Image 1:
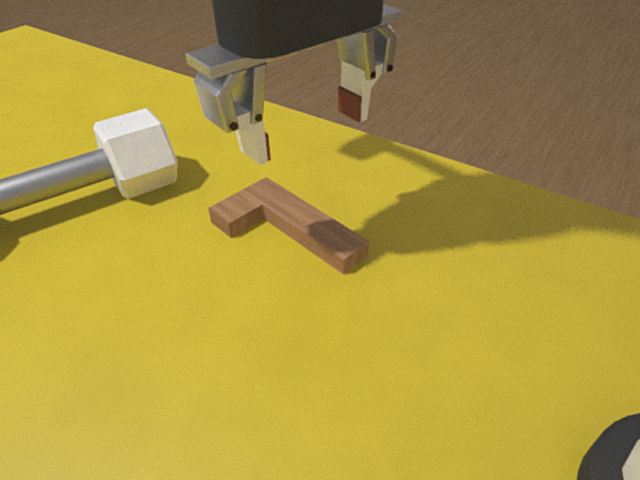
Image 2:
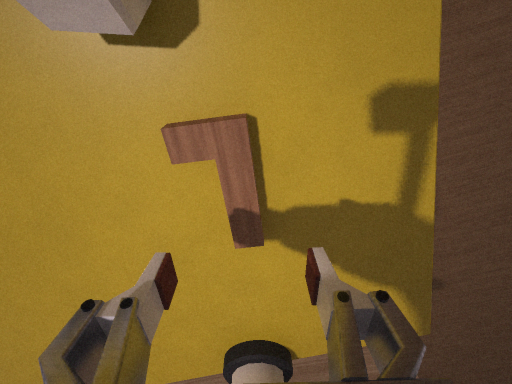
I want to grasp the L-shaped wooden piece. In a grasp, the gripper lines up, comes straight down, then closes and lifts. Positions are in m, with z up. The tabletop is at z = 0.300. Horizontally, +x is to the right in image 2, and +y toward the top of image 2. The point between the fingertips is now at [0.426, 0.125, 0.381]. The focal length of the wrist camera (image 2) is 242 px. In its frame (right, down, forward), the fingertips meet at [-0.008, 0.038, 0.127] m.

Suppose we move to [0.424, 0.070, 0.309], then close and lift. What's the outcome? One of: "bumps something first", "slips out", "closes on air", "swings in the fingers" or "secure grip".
secure grip
